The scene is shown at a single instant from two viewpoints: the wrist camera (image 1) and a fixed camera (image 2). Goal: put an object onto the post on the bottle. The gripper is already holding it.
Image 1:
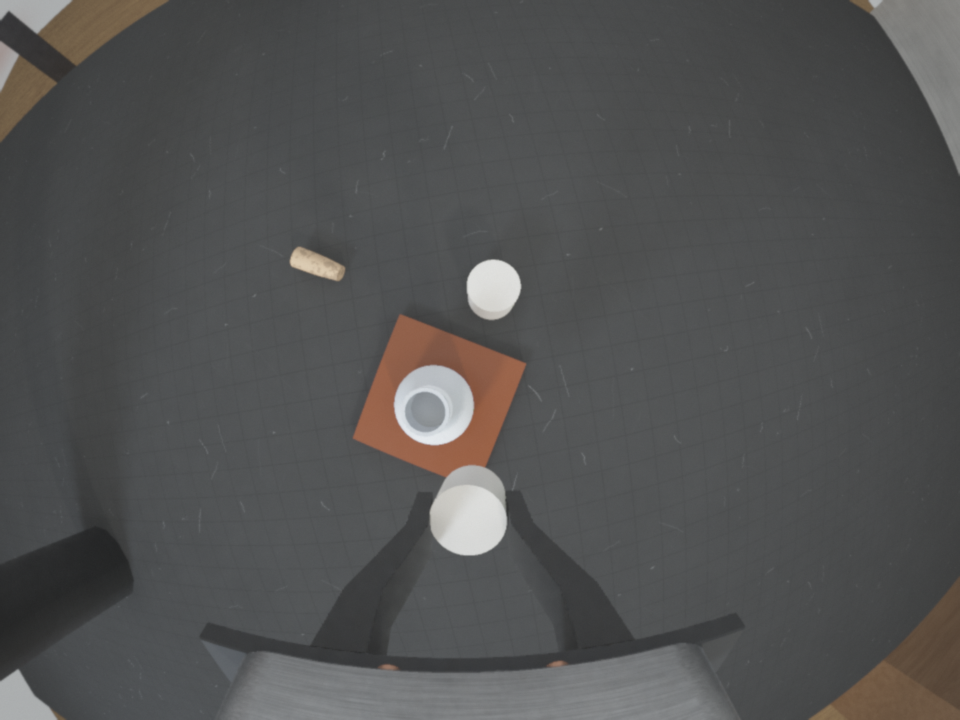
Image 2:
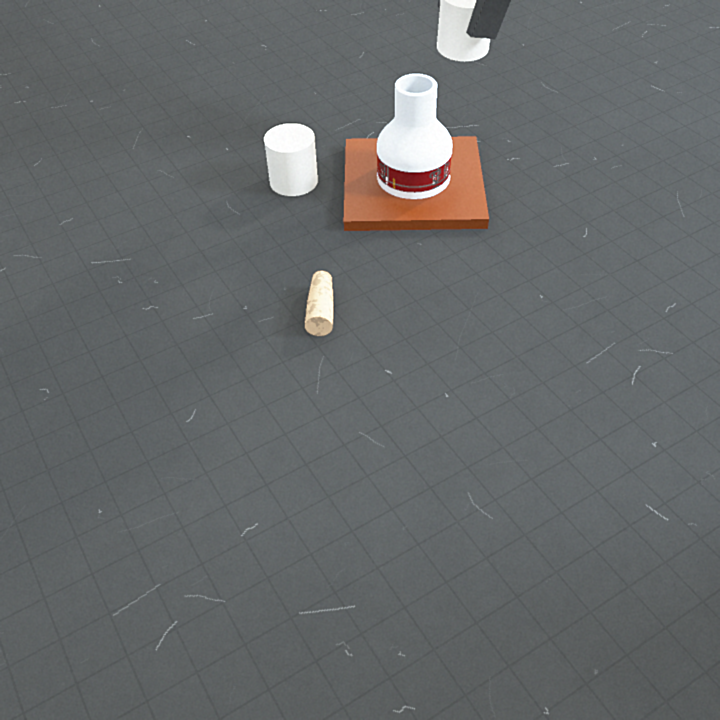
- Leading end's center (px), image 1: (472, 496)
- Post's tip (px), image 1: (425, 412)
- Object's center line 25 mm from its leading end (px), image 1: (468, 518)
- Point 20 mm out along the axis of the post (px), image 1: (418, 417)
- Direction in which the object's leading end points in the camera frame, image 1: [0.05, 0.03, 1.00]
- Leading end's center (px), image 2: (462, 47)
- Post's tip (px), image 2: (416, 84)
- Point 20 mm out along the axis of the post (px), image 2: (417, 45)
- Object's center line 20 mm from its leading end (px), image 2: (466, 10)
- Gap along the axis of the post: 0.0026 m
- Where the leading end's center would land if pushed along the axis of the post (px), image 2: (462, 52)
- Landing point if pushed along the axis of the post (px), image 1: (472, 494)
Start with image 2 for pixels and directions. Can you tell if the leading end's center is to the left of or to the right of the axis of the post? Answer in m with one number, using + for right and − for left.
0.0221
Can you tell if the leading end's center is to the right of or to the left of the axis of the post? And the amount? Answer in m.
Right, 0.0221 m
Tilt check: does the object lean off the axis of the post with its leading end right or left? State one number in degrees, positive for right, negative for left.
-2
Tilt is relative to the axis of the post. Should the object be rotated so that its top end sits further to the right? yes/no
no
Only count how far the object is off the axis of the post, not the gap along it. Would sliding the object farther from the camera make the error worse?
Yes
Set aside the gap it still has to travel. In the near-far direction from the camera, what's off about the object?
It's too far from the camera.
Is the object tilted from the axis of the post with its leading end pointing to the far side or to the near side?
Far side
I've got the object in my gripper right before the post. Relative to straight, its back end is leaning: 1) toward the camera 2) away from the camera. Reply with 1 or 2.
1
